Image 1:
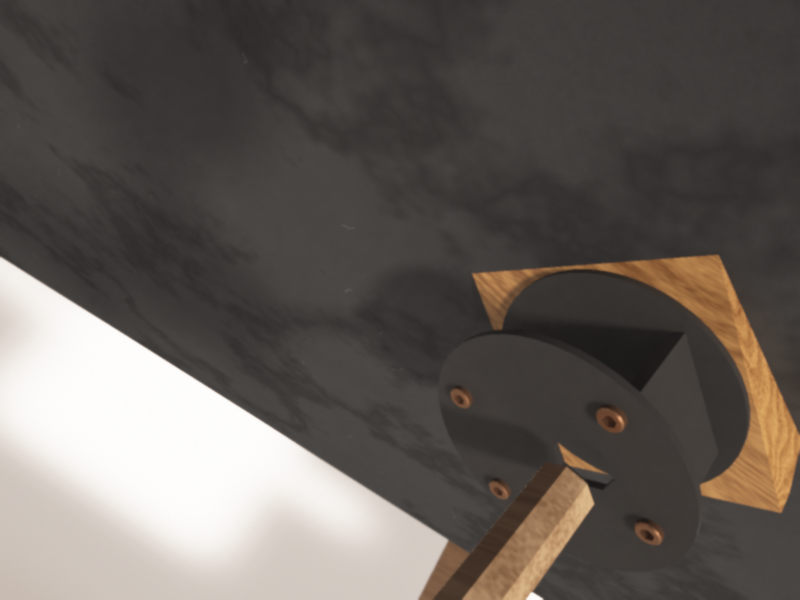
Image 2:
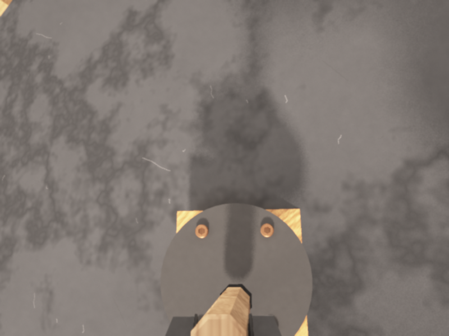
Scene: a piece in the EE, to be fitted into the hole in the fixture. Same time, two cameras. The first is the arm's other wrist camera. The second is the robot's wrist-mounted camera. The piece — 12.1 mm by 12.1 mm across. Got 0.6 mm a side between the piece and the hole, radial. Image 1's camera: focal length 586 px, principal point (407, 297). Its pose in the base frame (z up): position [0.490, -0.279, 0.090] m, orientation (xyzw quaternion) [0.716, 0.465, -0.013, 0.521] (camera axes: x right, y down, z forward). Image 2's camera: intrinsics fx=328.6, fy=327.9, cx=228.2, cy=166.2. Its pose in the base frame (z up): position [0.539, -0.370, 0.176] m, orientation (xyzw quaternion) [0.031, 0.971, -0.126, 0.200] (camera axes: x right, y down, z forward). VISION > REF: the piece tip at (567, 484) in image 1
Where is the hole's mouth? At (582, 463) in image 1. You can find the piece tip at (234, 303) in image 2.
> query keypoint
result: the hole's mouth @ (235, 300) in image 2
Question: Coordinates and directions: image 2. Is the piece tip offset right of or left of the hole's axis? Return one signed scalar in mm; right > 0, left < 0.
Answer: 0
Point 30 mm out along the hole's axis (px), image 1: (504, 566)
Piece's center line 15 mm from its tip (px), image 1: (528, 535)
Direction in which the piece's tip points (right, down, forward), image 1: [0.66, -0.47, 0.58]
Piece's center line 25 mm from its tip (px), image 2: (230, 314)
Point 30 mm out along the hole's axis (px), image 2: (230, 313)
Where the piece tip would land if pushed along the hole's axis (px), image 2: (235, 300)
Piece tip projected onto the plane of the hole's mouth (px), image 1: (583, 463)
